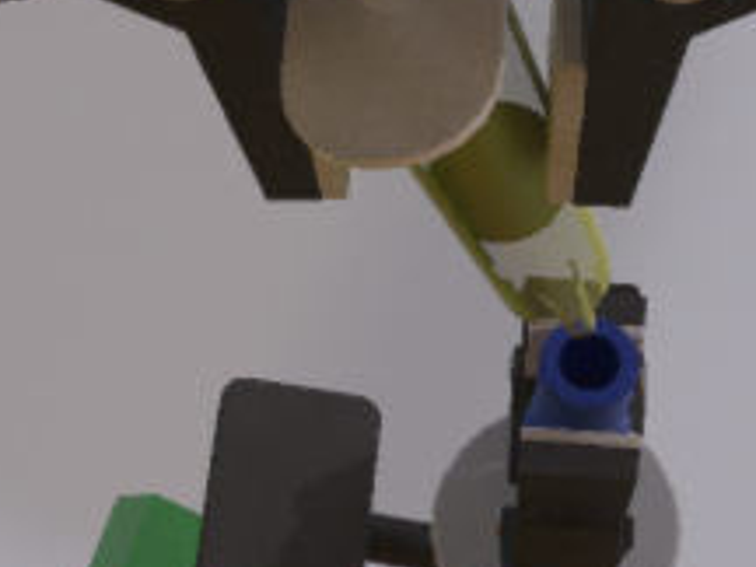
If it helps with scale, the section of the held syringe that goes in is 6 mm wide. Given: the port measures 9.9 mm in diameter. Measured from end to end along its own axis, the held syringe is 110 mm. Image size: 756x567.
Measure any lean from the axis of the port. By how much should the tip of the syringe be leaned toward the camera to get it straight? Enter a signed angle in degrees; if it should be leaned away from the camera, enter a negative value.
9°
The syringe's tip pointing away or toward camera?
away
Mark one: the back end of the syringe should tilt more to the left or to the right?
right
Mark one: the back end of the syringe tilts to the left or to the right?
left
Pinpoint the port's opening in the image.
(589, 361)
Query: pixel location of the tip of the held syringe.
(579, 321)
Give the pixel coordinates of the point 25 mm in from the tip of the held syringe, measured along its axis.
(550, 267)
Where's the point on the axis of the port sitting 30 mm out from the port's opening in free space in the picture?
(604, 279)
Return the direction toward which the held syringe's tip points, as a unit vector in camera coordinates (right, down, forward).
[0.18, 0.15, 0.97]
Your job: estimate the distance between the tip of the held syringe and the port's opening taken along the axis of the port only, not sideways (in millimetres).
14.7
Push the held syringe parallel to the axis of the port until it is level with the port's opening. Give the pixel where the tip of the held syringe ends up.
(573, 358)
